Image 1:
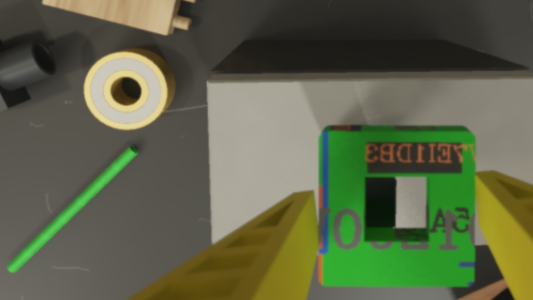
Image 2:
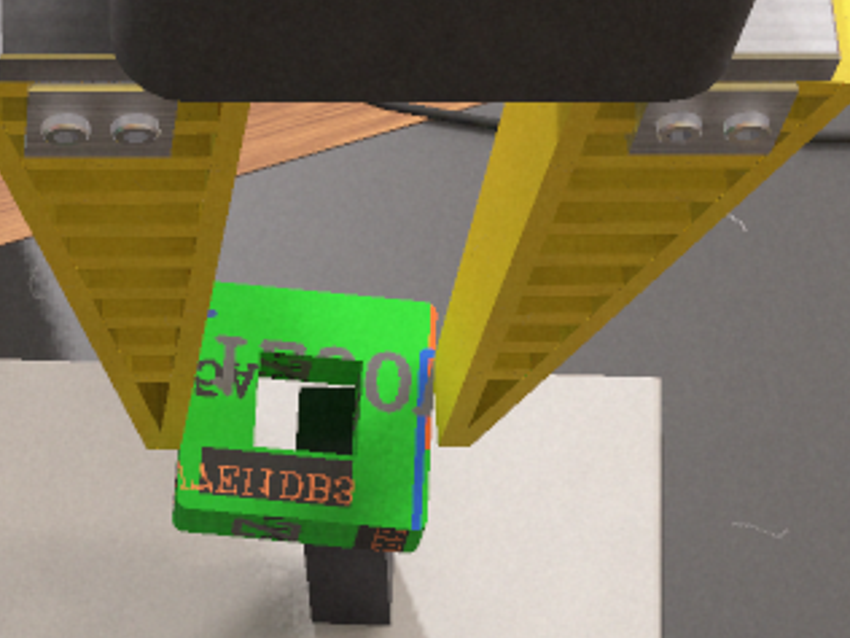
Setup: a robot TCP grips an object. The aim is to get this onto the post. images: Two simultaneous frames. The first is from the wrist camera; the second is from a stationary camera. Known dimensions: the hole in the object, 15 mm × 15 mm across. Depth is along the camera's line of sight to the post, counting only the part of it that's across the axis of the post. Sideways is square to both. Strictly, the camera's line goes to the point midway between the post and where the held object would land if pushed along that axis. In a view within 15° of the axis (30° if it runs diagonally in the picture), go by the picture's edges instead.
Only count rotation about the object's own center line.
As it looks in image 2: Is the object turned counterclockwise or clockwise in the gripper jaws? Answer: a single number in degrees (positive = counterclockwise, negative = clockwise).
-6.6
